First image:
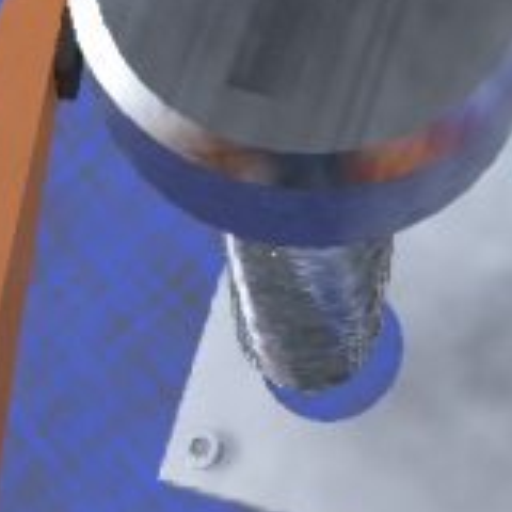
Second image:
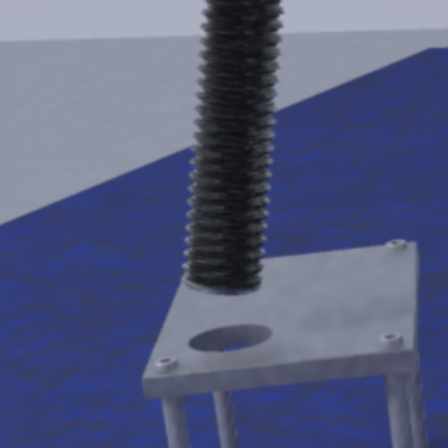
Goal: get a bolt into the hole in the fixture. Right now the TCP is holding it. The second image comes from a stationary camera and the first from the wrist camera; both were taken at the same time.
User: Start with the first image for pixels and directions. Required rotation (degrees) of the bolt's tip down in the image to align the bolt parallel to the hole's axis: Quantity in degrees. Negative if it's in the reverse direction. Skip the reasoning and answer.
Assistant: 1
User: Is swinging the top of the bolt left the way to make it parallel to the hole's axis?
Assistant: Yes
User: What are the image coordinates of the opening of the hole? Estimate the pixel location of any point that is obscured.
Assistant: (330, 347)
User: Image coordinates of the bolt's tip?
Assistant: (307, 321)
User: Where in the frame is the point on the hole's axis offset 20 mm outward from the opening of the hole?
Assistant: (299, 307)
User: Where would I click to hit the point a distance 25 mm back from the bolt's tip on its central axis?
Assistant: (308, 266)
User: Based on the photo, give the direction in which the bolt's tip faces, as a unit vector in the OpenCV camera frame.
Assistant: [0.02, 0.45, 0.89]
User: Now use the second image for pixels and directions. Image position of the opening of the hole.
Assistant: (230, 337)
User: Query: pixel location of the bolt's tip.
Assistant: (221, 285)
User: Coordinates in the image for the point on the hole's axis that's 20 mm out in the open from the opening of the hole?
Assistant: (219, 259)
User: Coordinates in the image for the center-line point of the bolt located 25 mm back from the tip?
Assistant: (229, 184)
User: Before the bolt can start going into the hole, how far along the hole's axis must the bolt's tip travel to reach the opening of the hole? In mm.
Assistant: 13.4 mm
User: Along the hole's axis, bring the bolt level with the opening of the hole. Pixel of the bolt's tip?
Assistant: (229, 338)
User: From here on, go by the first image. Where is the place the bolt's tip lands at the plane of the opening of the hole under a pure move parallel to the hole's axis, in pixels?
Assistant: (328, 347)
